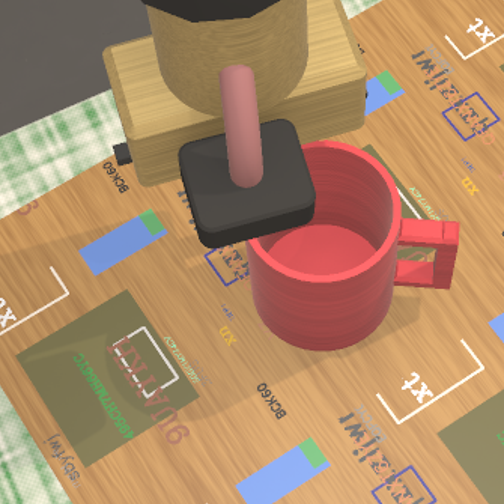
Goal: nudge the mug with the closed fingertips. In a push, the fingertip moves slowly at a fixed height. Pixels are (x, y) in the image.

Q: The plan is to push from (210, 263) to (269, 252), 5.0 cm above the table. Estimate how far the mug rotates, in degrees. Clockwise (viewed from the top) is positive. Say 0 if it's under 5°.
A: 0
